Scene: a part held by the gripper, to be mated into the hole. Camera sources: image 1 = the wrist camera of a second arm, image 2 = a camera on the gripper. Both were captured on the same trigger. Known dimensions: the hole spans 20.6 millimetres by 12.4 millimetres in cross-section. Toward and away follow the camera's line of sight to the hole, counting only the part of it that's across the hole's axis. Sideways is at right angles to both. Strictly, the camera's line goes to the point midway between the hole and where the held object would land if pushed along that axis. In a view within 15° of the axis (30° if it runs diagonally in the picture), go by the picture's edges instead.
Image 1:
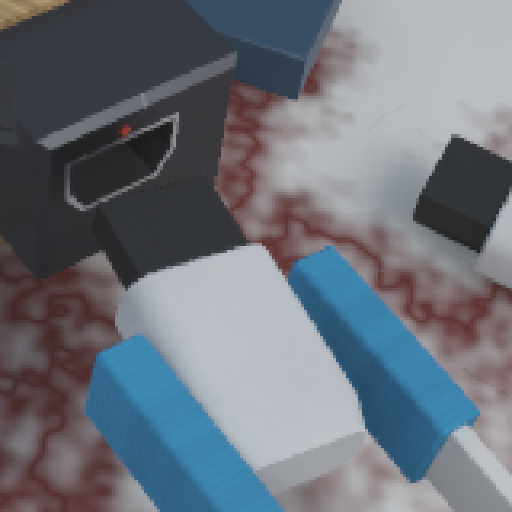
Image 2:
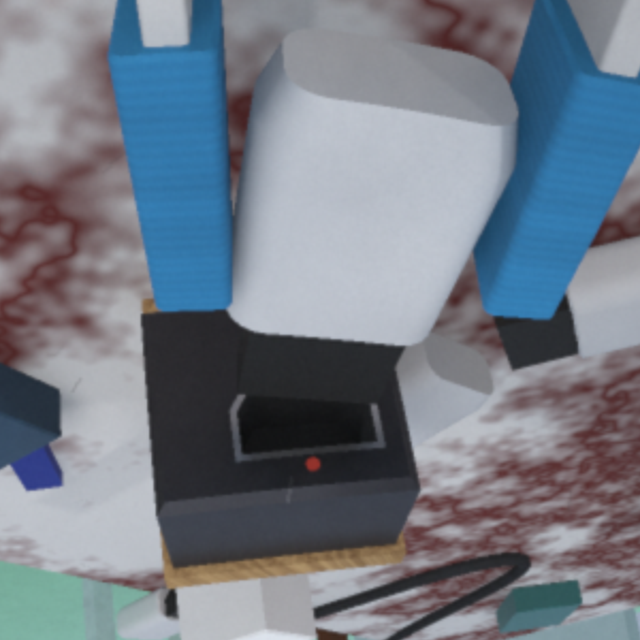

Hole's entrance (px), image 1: [121, 166]
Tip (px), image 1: [145, 210]
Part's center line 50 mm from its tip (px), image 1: [290, 455]
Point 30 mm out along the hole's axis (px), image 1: [228, 287]
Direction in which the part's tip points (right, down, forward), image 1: [-0.42, -0.82, 0.39]
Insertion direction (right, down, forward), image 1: [-0.54, -0.74, 0.40]
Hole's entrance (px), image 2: [304, 412]
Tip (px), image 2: [305, 365]
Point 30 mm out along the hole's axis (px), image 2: [316, 296]
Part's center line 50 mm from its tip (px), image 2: [395, 92]
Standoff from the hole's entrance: 8 mm
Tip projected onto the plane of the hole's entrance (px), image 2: [303, 392]
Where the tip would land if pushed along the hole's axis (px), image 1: [118, 180]
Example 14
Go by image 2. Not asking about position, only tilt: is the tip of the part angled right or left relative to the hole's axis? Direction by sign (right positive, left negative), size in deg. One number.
-7
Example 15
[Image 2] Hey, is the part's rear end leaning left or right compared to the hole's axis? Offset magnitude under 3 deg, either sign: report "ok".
Right
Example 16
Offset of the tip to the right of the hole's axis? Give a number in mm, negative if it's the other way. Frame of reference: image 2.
0
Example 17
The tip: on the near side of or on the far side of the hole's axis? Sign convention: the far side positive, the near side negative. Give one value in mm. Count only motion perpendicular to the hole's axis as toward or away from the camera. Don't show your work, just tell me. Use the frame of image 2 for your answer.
3
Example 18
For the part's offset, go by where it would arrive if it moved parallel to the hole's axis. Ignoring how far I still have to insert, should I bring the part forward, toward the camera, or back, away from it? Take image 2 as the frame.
I should bring it forward.
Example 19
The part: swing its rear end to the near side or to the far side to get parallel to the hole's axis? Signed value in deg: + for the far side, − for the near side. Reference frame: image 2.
-5
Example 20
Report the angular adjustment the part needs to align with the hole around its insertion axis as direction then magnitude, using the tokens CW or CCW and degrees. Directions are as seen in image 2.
CCW 6
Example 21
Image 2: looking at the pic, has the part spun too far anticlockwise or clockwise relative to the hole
clockwise
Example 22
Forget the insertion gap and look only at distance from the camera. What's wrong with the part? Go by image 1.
Too far from the camera.
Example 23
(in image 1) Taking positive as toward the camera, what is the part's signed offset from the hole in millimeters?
-3 mm
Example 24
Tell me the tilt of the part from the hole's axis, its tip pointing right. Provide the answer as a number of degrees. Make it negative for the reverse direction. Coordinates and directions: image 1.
9
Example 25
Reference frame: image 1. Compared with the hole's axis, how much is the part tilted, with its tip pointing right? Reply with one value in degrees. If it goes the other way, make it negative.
9
